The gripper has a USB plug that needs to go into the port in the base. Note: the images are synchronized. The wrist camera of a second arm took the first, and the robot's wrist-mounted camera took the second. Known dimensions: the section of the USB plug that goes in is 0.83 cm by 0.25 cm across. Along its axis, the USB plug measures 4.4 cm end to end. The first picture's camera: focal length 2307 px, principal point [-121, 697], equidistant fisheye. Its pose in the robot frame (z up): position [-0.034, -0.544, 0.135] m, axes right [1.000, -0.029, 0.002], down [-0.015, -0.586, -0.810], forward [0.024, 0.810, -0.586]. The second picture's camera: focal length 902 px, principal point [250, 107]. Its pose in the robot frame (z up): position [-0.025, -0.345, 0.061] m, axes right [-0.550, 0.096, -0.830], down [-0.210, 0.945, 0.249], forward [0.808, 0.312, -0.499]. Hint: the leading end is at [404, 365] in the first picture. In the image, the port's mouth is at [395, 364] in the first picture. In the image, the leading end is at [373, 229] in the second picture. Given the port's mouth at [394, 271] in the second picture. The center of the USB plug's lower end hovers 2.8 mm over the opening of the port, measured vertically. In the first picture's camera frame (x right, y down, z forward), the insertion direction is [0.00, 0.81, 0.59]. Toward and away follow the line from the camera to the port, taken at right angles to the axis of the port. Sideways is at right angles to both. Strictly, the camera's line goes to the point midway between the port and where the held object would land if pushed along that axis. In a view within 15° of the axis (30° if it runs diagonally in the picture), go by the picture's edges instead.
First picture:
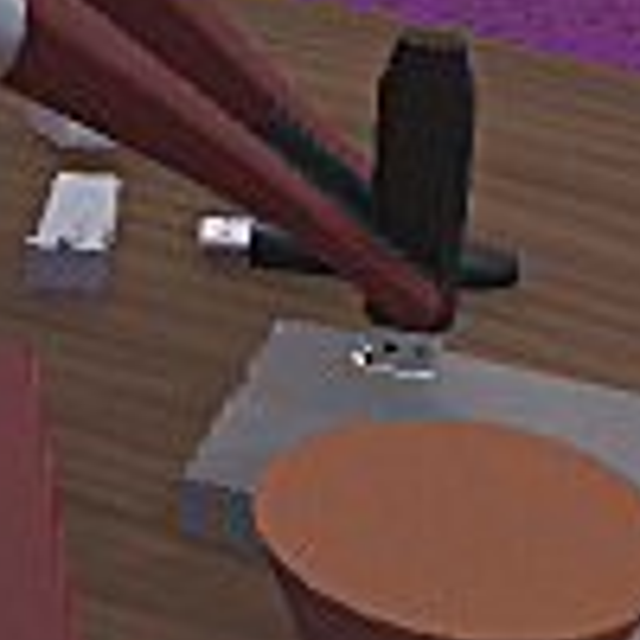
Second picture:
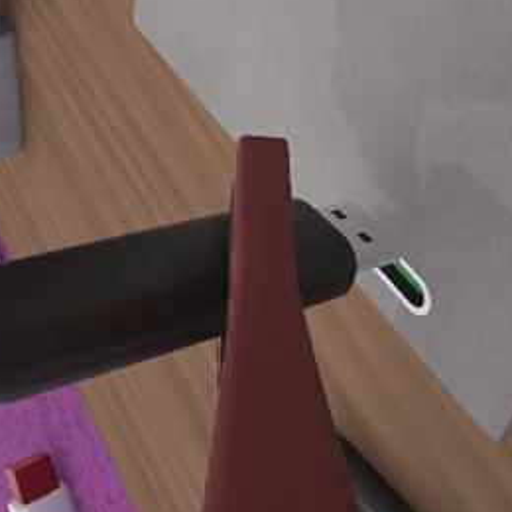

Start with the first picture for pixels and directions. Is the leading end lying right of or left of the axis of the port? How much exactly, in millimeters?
1.1 mm right

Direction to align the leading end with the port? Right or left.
Left

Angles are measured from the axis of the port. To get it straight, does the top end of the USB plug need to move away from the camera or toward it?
Away

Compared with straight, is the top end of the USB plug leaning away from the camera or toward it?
Toward

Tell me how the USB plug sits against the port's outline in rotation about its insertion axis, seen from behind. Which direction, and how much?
Counterclockwise, 7 degrees

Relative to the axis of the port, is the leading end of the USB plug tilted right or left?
Right

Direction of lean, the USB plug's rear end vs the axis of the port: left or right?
Left

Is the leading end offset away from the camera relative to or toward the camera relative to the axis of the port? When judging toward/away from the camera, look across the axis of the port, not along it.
Toward

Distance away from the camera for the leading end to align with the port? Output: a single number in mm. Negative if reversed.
5.6
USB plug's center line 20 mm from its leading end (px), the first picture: [417, 225]
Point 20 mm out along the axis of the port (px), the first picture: [413, 213]
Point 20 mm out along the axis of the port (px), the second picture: [223, 349]
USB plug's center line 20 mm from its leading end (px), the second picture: [199, 277]
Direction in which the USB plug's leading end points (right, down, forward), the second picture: [0.79, -0.11, 0.60]
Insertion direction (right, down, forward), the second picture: [0.83, -0.25, 0.50]
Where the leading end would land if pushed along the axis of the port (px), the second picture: [395, 220]
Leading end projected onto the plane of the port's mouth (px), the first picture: [401, 386]
